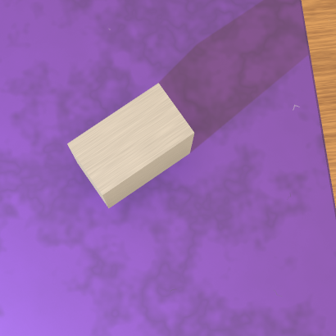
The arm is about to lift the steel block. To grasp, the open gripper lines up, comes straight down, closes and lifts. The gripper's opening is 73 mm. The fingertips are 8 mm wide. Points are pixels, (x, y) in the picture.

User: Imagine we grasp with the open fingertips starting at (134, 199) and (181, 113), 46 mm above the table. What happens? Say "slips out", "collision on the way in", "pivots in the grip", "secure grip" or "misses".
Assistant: slips out
